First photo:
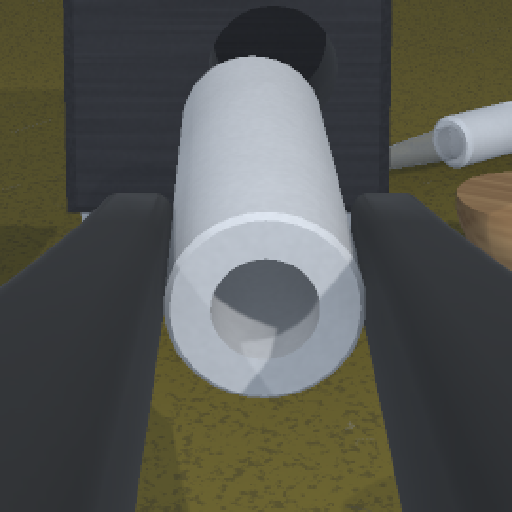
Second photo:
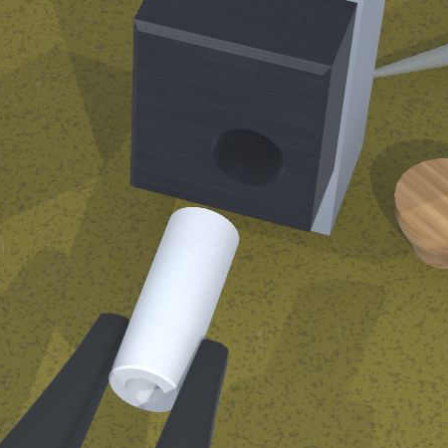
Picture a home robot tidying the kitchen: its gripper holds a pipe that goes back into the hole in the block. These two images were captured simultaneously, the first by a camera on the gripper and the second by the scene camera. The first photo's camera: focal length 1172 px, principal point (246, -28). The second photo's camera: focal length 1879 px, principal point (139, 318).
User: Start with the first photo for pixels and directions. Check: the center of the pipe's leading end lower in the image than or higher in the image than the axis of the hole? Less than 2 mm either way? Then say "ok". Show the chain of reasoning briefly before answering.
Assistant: Tip at (252, 123), hole at (273, 69)
Gap along the axis ≈ 25.3 mm
Pushed straight in, it lands at (251, 79)
Its miss has a component of 10.0 px toward the bottom of the picture
Scale that way ≈ 6.79 px/mm
Offset = 10.0 / 6.79 = 1.5 mm
=> ok
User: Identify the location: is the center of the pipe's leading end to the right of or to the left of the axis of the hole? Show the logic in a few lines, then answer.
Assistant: Tip at (252, 123), hole at (273, 69)
Gap along the axis ≈ 25.3 mm
Pushed straight in, it lands at (251, 79)
Its miss has a component of 21.9 px to the left
Scale that way ≈ 6.92 px/mm
Offset = 21.9 / 6.92 = 3.2 mm
=> left
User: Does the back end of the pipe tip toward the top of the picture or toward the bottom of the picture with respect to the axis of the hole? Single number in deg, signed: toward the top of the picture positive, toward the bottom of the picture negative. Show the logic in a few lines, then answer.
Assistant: Tip at (252, 123)
30 mm back along its center line: (259, 226)
If it were straight, that would be at (253, 200)
The difference has a component of 26.0 px toward the bottom of the picture
At about 9.86 px/mm, that's 26.0 / 9.86 = 2.6 mm
Its back end leans asin(2.6 / 30) = 5° that way, so its tip points toward the top of the picture
=> -5
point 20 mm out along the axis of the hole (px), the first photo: (276, 101)
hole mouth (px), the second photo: (248, 157)
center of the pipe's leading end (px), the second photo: (204, 231)
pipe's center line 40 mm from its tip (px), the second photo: (153, 366)
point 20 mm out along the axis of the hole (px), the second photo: (223, 214)
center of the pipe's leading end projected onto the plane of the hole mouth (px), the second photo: (235, 158)
